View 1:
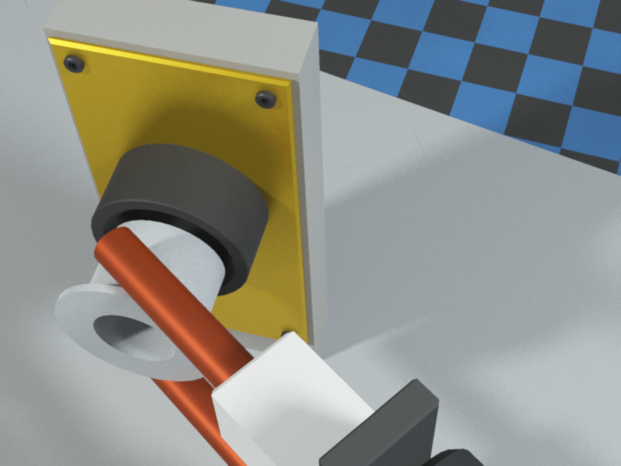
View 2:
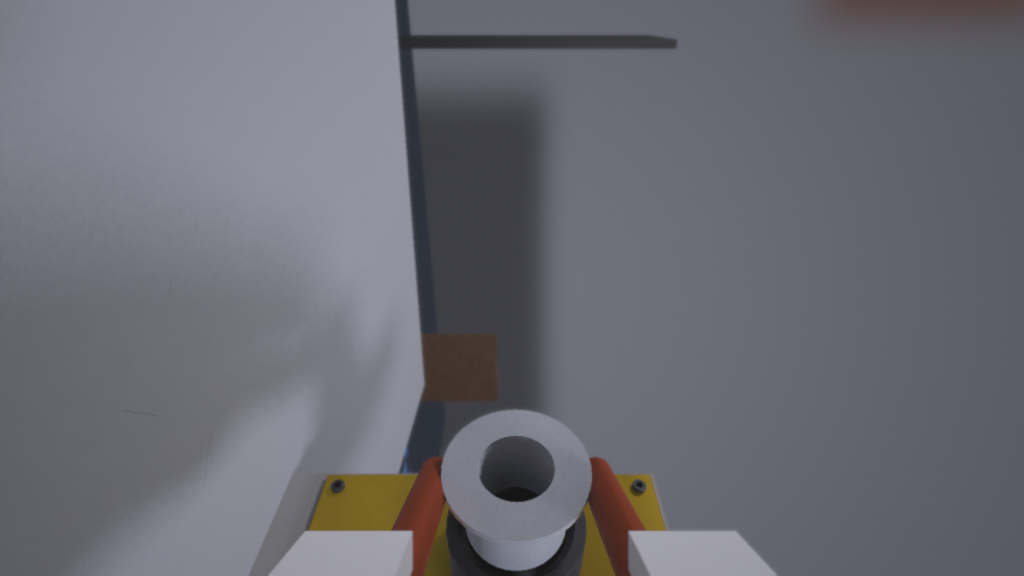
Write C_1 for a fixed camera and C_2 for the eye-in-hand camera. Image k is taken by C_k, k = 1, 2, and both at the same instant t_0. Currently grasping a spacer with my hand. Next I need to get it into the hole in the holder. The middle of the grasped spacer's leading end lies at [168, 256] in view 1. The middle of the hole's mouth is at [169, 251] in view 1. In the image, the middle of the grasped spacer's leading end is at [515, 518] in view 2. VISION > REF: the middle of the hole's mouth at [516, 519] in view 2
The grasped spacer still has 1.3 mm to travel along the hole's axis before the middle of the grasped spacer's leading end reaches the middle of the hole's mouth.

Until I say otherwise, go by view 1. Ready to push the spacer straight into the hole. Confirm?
Yes. It's lined up and straight, so push it straight in.
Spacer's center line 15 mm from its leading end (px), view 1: [147, 307]
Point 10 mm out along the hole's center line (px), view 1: [155, 285]
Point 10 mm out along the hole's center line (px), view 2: [516, 499]
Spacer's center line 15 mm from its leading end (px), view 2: [516, 486]
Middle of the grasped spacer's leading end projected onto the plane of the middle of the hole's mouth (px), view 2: [515, 520]
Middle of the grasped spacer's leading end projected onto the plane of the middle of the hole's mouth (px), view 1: [170, 252]
